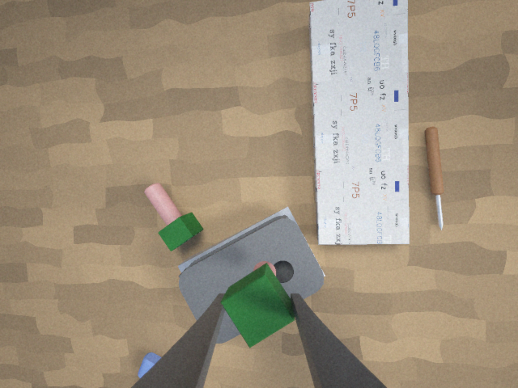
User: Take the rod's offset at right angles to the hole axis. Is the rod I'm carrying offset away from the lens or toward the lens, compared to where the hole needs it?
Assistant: It's offset toward the lens.
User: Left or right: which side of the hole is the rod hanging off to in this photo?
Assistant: left
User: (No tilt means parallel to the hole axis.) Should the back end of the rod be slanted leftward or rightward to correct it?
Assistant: It should be slanted rightward.
